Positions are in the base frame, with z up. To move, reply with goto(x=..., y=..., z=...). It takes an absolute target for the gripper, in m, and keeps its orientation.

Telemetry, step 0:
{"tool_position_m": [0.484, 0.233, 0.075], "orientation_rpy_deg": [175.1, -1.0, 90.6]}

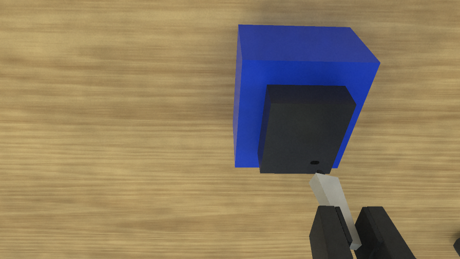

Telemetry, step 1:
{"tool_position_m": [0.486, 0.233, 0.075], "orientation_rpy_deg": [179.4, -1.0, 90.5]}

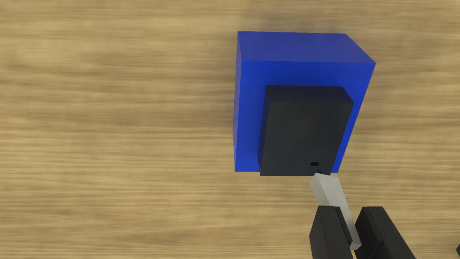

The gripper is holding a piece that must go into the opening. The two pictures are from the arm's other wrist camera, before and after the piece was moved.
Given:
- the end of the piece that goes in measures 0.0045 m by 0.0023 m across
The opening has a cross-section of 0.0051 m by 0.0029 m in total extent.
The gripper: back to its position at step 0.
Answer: goto(x=0.484, y=0.233, z=0.075)
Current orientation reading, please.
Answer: [179.4, -1.0, 90.5]
